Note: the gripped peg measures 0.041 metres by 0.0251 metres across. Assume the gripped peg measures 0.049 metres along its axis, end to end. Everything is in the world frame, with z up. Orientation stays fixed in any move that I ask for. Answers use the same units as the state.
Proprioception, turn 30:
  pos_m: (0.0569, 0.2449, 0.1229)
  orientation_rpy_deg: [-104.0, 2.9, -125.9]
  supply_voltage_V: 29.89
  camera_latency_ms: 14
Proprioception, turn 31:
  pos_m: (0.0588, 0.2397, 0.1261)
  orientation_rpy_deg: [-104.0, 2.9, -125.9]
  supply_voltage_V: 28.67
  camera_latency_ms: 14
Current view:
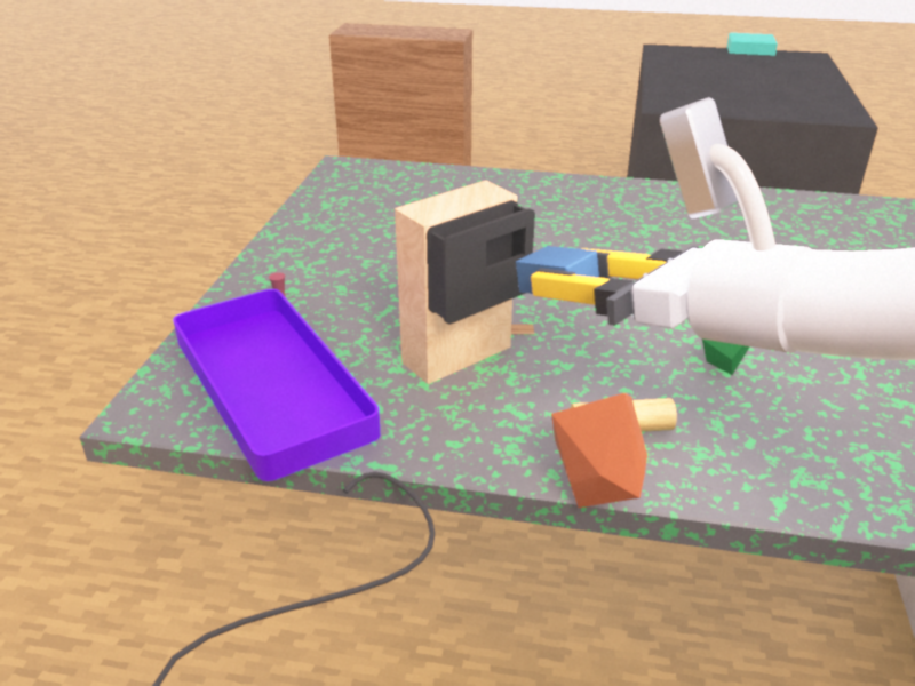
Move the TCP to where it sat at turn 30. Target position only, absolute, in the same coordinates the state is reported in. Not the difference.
(0.0569, 0.2449, 0.1229)
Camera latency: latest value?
14 ms
